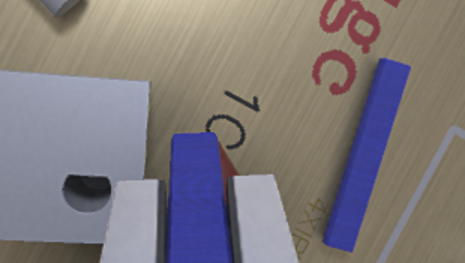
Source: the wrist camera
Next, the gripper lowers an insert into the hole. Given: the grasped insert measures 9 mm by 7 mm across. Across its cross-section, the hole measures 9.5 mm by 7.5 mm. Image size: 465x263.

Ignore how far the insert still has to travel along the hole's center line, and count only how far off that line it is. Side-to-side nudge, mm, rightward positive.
-21.0 mm

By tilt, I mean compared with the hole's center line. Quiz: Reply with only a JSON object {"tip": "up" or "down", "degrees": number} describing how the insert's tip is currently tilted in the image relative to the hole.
{"tip": "up", "degrees": 20.9}

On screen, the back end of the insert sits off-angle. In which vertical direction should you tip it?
Up

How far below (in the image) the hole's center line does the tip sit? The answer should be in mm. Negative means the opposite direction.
-10.1

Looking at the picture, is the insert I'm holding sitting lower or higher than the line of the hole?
higher

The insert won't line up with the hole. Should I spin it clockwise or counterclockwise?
Spin it 6.9° clockwise.

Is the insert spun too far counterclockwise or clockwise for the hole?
Counterclockwise

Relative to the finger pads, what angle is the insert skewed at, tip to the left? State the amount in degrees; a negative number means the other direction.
0.0

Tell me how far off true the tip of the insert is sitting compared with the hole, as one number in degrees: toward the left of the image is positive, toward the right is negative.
-2.8°

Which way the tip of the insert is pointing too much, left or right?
It points too much to the right.
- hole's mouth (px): (87, 190)
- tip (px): (194, 144)
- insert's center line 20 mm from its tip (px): (196, 204)
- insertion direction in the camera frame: [-0.13, -0.10, 0.99]
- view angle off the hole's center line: 12.8 degrees
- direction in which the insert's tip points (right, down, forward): [-0.07, -0.45, 0.89]

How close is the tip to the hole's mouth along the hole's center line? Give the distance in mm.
Can't tell exactly when looking along the axis: about 2 to 15 mm. A look from the side would settle it.
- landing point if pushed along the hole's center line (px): (191, 138)
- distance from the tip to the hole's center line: 23.3 mm
